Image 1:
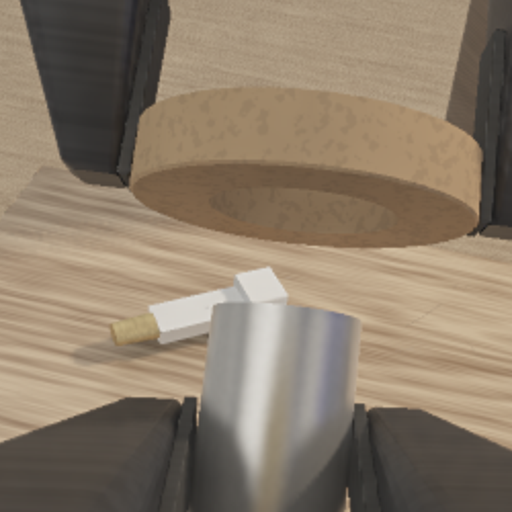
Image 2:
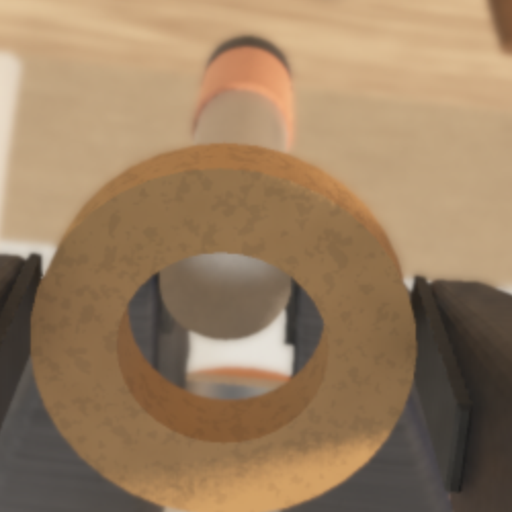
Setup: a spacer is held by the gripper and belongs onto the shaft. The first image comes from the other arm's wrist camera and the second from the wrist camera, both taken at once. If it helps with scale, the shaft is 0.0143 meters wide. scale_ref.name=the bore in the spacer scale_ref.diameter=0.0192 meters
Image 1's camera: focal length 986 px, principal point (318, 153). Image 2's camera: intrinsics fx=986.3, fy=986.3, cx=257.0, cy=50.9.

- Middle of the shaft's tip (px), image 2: (225, 282)
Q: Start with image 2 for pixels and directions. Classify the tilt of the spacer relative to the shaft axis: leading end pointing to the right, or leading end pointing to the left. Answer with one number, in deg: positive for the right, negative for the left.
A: 0.2
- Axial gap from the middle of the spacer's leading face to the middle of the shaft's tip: 10.6 mm
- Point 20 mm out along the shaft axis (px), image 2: (213, 390)
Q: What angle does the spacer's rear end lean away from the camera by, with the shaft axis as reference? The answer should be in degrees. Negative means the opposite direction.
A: -0.1
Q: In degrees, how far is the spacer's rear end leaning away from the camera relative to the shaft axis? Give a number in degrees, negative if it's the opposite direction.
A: -0.1
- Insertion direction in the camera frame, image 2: [0.02, -0.25, 0.97]
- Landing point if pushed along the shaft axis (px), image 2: (231, 262)
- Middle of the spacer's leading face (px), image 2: (226, 312)
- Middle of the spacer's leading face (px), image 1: (303, 212)
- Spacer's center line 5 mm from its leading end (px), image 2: (223, 339)
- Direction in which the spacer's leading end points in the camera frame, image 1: [-0.10, 0.96, -0.28]
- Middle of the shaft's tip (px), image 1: (287, 314)
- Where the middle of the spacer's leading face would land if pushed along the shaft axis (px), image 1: (292, 317)
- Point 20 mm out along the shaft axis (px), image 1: (308, 116)
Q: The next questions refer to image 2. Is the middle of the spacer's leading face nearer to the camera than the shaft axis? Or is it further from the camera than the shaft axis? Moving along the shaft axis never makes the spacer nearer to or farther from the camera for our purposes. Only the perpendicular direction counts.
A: Nearer
